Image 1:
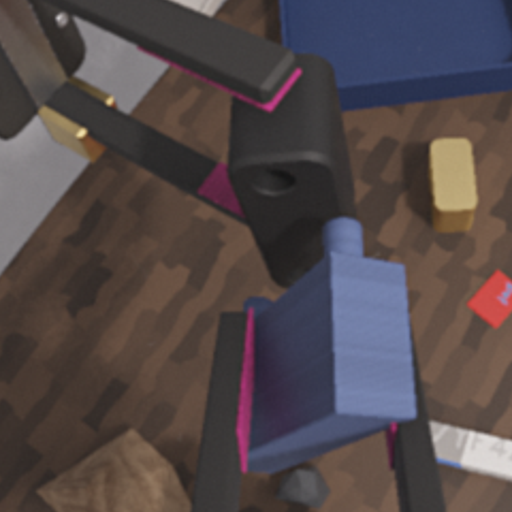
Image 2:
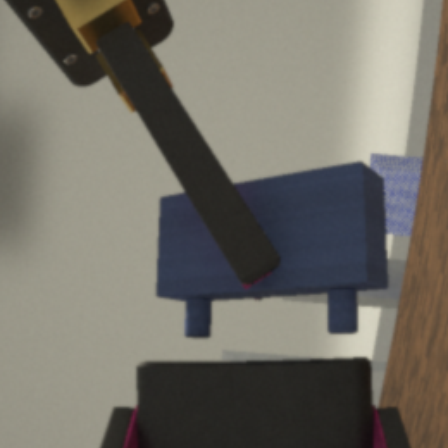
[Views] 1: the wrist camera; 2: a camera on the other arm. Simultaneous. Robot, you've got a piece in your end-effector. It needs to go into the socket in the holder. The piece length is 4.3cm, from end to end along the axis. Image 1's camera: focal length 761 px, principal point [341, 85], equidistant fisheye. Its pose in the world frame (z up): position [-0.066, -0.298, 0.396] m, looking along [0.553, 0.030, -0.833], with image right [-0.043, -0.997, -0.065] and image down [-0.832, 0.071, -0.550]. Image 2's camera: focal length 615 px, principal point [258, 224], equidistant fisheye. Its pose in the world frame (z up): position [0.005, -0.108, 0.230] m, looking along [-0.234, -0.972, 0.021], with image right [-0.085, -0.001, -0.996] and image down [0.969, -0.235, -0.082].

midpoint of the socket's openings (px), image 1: [291, 235]
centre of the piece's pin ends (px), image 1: [295, 267]
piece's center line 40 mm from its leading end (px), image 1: [298, 435]
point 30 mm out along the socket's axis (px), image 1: [291, 356]
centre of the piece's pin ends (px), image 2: [265, 336]
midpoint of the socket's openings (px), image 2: [253, 360]
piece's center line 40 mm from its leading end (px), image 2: [265, 196]
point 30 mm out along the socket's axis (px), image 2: [250, 253]
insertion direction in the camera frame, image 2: [0.02, 0.97, -0.23]
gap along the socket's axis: 6.7 mm
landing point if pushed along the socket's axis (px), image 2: [266, 360]
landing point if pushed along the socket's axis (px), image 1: [295, 242]
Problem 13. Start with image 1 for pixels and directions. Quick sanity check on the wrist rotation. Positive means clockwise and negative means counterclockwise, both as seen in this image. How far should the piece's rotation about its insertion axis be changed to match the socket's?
-33°
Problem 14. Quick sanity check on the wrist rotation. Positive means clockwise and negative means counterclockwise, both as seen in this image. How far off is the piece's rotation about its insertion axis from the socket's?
33°
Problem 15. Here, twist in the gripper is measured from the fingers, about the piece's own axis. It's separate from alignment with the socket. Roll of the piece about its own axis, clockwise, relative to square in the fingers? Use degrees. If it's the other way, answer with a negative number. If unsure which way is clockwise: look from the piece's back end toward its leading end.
26
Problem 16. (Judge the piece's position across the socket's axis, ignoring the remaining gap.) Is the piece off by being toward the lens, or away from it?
Away from the lens, 3.4 mm.
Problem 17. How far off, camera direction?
3.4 mm too far from the camera.
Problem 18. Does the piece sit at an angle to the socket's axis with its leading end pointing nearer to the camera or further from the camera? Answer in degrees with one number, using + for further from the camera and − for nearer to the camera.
-2
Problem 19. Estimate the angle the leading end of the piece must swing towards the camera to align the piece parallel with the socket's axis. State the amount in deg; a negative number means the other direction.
-2
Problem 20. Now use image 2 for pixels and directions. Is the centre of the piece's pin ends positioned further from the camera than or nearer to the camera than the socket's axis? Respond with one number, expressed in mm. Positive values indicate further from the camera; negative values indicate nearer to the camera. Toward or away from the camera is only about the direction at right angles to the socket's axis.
0.6
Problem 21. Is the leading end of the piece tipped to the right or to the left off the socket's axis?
left
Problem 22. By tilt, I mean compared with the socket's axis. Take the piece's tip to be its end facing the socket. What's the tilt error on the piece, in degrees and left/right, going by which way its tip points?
2° left
